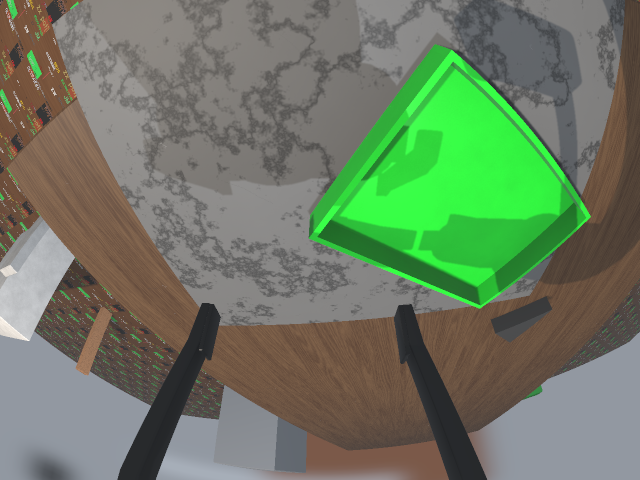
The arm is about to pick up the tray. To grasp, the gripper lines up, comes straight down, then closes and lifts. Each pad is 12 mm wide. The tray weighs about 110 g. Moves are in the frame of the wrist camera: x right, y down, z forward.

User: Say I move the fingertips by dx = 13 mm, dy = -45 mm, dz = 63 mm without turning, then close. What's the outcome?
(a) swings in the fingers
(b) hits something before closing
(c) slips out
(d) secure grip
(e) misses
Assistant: d

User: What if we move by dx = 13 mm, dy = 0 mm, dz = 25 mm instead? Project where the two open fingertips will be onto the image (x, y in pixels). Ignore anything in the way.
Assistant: (253, 300) and (405, 300)

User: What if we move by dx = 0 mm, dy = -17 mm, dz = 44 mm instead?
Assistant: (240, 267) and (378, 267)
